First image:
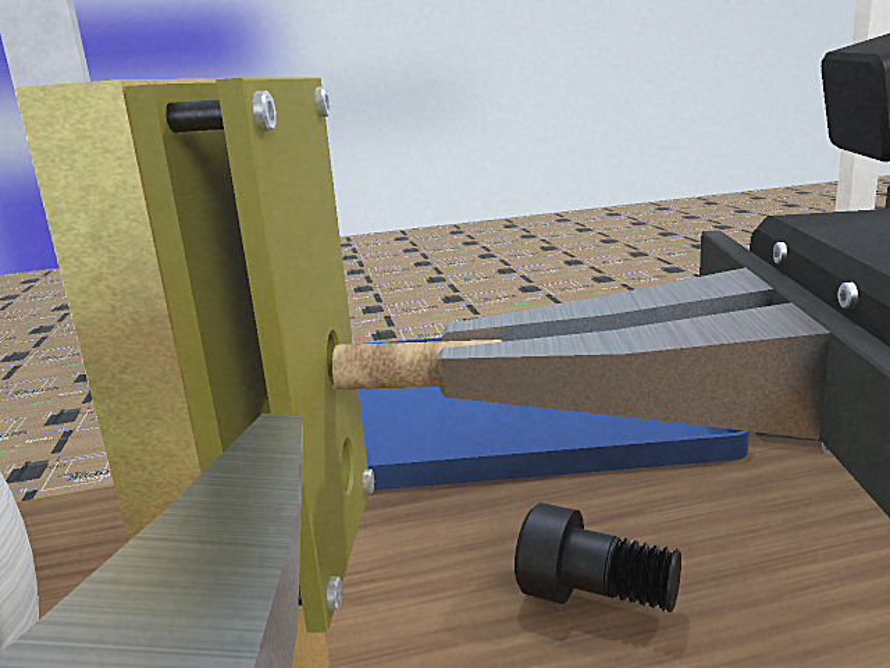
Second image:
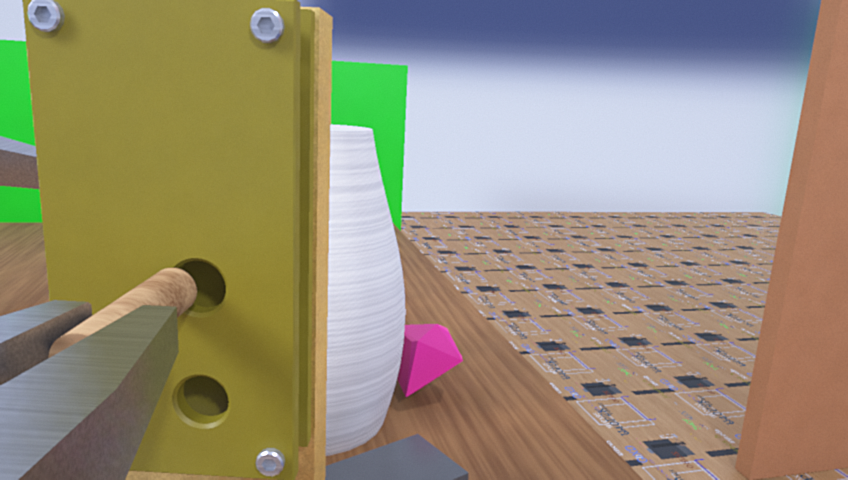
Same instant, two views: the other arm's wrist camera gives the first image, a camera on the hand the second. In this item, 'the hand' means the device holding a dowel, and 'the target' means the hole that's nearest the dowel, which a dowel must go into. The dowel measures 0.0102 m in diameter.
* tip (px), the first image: (337, 367)
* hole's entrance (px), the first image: (334, 359)
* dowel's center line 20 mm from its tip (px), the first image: (425, 364)
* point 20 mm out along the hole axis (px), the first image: (419, 355)
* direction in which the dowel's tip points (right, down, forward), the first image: [-1.00, 0.03, 0.06]
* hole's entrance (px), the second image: (197, 288)
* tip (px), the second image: (174, 289)
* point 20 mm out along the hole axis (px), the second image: (157, 319)
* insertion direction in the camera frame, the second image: [0.03, -0.23, 0.97]
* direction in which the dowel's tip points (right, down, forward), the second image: [0.03, -0.24, 0.97]
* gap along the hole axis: 1.7 mm
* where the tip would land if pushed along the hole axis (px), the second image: (177, 287)
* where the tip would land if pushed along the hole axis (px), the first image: (330, 367)
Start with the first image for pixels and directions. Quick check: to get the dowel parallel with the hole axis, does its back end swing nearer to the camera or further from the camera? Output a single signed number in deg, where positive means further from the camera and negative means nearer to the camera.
0
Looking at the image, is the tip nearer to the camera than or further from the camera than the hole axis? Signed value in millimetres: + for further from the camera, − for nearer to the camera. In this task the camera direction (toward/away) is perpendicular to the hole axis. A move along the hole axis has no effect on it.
-4.2
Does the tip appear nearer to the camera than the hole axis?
yes
